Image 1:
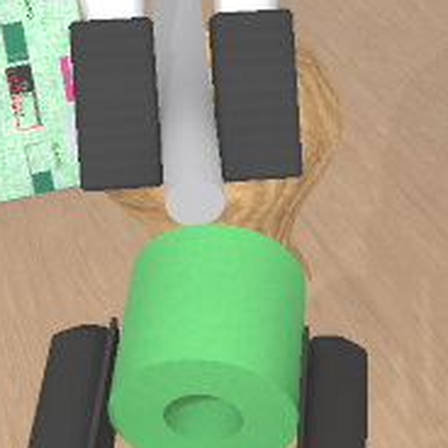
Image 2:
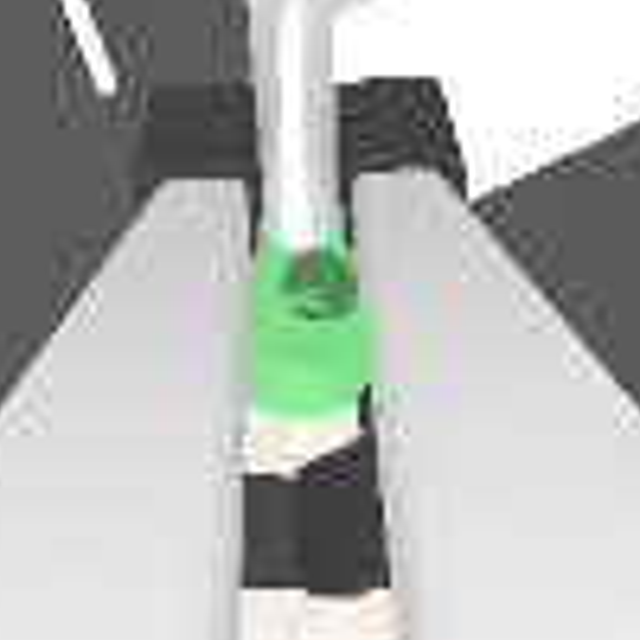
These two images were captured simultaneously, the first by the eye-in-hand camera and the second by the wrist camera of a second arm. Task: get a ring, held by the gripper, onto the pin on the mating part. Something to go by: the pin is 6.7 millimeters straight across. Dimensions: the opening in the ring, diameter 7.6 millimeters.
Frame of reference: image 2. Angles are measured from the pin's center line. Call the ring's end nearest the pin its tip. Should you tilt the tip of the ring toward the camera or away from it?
away
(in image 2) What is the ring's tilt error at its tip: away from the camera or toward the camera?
The tip is off by 7° toward the camera.
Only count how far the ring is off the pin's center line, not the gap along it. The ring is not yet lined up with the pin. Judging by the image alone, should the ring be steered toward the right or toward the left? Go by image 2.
Toward the left
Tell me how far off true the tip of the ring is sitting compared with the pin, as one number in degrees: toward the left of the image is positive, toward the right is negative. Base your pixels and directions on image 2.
-9°
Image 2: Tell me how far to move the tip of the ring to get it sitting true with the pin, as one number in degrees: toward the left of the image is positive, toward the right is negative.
9°
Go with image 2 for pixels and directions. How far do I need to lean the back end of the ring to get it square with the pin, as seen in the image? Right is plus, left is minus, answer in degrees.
9°
